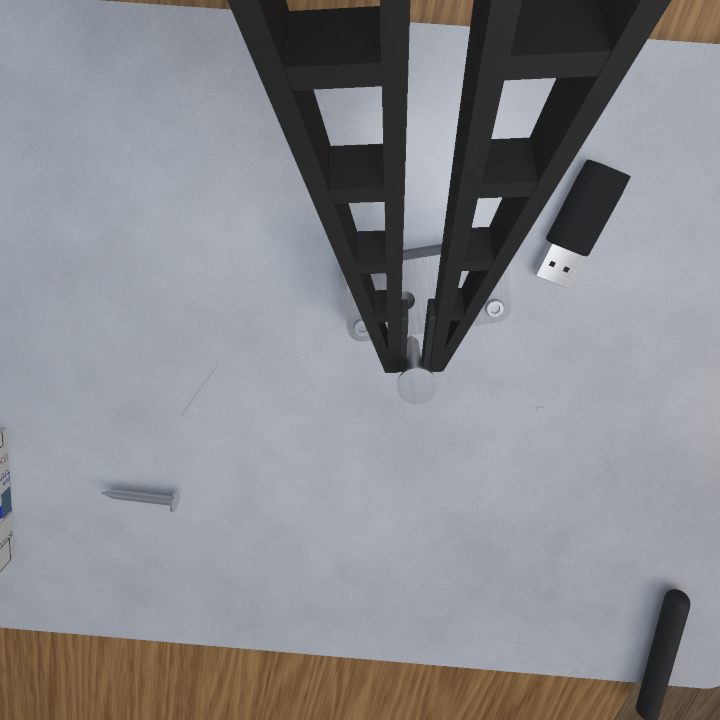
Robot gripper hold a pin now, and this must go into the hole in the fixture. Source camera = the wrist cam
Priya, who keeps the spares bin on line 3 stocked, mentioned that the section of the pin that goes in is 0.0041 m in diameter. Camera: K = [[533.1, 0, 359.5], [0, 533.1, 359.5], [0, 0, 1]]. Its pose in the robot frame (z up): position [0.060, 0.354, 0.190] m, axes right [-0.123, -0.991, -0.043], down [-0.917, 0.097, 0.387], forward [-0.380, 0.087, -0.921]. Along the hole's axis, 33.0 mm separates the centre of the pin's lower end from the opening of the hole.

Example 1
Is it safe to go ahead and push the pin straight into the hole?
Yes. It's lined up and straight, so guide it straight in.

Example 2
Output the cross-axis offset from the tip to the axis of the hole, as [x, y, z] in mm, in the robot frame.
[0.5, 0.3, 0.0]

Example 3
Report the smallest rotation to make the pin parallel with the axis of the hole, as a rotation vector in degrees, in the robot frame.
[0, 0, 0]

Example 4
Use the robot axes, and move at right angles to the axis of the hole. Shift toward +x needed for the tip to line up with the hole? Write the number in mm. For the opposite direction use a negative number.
1

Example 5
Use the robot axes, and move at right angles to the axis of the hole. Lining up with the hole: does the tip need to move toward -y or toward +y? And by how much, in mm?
0 mm

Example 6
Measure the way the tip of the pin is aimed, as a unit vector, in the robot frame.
[0.00, 0.00, -1.00]

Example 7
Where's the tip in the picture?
(410, 336)

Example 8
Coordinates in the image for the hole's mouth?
(405, 300)

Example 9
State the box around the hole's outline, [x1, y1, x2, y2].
[395, 291, 414, 309]

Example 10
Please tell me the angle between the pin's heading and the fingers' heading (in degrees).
47 degrees

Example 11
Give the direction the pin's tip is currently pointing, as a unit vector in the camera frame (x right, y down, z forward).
[0.04, -0.39, 0.92]

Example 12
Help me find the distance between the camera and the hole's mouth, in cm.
18.0 cm

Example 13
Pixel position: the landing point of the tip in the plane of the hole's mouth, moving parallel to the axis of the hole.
(406, 302)
